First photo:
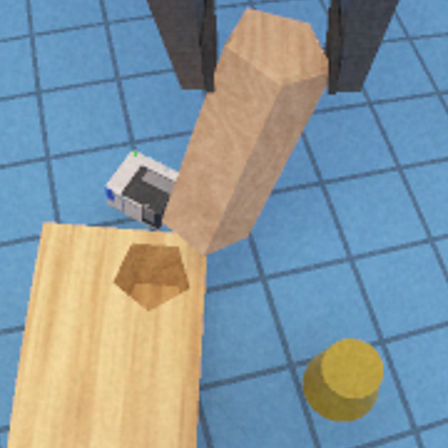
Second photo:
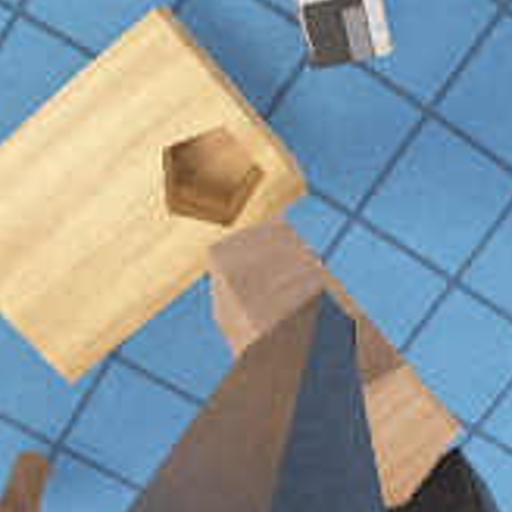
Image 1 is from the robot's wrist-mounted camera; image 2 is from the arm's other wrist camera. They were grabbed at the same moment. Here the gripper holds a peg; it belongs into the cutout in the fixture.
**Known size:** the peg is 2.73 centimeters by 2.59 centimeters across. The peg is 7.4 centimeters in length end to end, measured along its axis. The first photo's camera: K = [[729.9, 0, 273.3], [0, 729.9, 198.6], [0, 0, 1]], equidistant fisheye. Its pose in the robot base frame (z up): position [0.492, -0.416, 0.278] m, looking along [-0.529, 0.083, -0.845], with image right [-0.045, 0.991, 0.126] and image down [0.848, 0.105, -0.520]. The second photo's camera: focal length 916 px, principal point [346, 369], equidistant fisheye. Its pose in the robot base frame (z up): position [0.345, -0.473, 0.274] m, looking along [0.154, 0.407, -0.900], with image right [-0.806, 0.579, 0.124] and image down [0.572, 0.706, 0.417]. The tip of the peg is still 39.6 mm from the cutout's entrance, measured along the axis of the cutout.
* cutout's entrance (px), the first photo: [152, 274]
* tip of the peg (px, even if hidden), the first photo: [204, 220]
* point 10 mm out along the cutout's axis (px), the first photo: [151, 261]
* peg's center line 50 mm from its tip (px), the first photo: [252, 109]
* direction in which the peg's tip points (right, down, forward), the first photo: [-0.32, 0.59, 0.74]
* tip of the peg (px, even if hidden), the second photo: [260, 270]
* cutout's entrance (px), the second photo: [209, 177]
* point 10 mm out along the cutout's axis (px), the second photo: [209, 186]
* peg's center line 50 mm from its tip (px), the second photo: [332, 377]
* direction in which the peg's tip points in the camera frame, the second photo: [-0.33, -0.47, 0.82]
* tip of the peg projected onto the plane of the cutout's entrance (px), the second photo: [254, 223]
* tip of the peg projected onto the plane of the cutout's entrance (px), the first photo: [199, 274]
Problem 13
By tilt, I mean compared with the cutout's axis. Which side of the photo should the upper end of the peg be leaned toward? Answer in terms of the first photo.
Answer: The left.
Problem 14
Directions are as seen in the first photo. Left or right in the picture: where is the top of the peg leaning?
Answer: Right
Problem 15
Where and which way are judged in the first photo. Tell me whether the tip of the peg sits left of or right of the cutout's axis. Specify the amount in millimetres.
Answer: right, 17.1 mm
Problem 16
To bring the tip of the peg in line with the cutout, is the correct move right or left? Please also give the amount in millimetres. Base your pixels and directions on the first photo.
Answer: left, 17.1 mm
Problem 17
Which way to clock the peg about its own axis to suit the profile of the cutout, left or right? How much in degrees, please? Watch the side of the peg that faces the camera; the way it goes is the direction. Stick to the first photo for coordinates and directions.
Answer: left, 1 degree
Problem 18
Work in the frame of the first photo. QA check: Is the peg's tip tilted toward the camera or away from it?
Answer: The tip is tilted 6° toward the camera.
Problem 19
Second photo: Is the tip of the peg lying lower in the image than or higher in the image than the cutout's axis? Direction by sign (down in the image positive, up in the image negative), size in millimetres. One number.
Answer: 12.8
